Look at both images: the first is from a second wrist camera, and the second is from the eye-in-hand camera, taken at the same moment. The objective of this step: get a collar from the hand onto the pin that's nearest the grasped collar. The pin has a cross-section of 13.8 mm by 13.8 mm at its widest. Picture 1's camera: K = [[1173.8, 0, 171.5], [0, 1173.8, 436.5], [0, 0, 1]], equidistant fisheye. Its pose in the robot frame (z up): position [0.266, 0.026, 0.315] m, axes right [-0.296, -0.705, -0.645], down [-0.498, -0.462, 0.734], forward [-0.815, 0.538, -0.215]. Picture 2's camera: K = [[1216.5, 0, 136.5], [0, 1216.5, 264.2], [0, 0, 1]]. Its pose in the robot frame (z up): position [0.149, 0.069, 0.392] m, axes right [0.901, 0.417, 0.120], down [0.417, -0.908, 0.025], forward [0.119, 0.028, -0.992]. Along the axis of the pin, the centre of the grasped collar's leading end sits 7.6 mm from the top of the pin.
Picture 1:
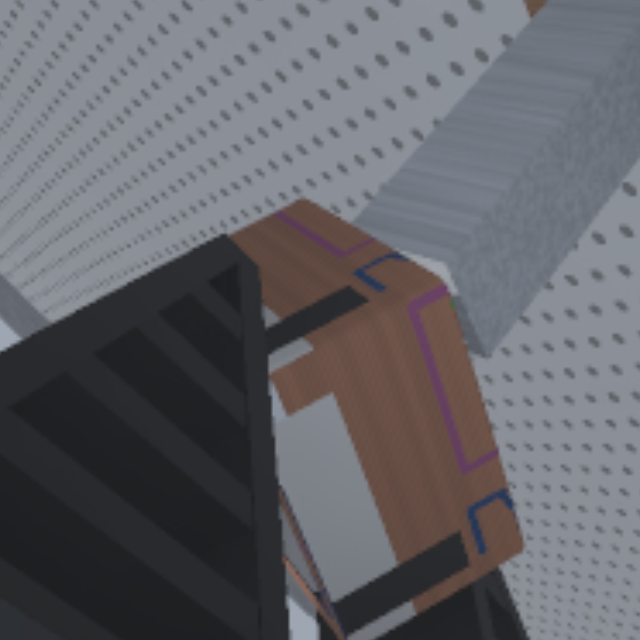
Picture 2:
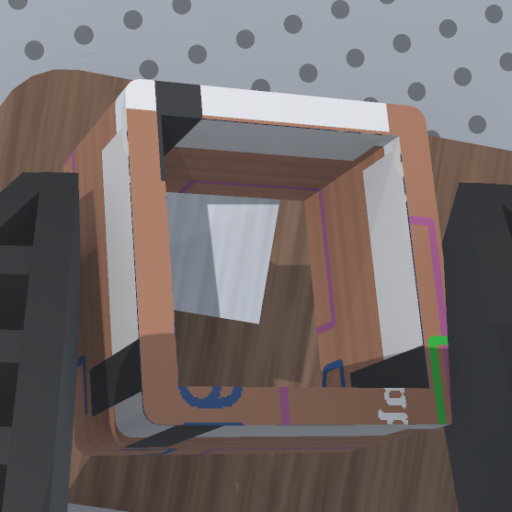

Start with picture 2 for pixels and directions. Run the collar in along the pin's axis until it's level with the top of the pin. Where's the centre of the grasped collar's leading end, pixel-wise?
[197, 301]
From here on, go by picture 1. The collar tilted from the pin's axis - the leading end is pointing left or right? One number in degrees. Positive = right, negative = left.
21
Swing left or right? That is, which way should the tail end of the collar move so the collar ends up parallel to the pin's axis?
right
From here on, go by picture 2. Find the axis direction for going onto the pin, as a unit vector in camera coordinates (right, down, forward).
[-0.12, -0.02, 0.99]
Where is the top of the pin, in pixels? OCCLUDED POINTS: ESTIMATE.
[207, 250]
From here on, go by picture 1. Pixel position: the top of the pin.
[415, 296]
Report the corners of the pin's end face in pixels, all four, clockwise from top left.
[341, 234], [444, 263], [488, 359], [389, 324]
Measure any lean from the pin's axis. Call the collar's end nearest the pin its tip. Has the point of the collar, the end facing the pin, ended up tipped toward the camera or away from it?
Toward the camera
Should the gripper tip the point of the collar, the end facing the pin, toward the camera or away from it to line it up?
Away from it
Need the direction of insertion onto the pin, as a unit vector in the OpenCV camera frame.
[0.64, -0.73, 0.21]
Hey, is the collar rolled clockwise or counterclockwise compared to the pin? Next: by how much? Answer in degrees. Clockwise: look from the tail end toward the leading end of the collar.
9° counterclockwise
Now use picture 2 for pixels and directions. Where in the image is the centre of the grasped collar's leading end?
[210, 305]
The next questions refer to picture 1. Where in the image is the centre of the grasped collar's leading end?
[412, 365]
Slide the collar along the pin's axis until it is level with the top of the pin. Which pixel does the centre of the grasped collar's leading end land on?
[457, 310]
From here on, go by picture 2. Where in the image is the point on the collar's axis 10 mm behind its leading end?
[252, 279]
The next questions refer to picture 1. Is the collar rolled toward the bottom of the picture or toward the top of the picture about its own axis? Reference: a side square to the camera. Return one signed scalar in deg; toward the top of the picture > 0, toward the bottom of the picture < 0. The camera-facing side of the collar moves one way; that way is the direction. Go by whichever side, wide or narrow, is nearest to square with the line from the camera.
-32
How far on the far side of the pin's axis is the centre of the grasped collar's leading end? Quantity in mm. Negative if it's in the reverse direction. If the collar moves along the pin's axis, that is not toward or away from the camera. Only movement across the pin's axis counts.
-3.7
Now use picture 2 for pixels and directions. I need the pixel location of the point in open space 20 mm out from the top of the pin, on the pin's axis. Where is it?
[246, 253]
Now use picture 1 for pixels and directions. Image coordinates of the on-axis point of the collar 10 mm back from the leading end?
[323, 414]
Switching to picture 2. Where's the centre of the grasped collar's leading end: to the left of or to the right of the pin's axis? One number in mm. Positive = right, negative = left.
-1.1
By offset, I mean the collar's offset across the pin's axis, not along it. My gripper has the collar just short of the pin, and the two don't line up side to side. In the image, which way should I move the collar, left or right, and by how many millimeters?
Right, 1.1 mm
